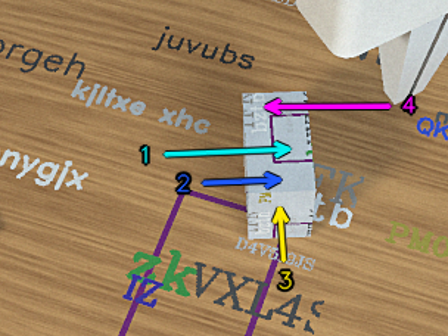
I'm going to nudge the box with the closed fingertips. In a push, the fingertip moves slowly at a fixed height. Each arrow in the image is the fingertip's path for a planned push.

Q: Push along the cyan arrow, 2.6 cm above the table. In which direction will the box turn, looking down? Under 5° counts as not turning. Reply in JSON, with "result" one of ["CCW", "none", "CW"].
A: {"result": "CW"}
